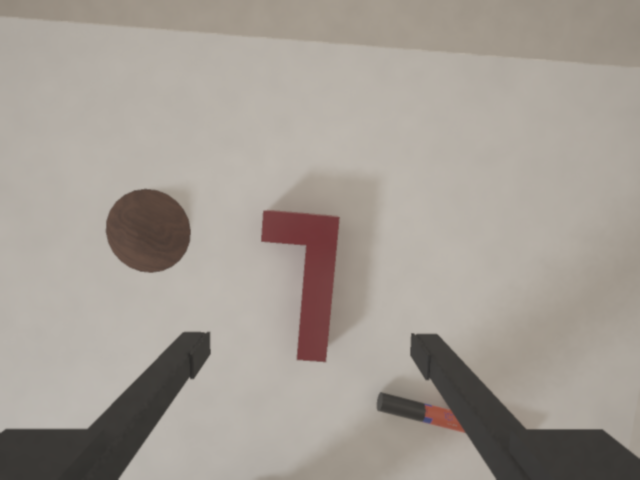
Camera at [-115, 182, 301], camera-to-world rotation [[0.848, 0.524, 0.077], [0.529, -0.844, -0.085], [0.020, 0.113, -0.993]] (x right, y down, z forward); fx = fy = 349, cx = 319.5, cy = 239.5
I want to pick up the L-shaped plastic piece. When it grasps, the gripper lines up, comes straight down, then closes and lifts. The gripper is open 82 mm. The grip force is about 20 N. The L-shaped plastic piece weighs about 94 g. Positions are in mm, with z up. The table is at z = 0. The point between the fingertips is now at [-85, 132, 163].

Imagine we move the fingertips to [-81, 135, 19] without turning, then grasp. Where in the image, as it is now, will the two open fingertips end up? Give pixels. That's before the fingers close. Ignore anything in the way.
[268, 270] and [367, 271]

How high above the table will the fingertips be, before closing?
19 mm

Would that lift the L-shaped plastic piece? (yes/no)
yes

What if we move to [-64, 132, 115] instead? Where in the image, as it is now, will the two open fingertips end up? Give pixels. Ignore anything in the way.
[269, 326] and [417, 327]

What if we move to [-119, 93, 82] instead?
[171, 314] and [299, 316]

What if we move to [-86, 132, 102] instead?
[240, 299] and [380, 301]

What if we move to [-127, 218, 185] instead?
[210, 81] and [466, 87]
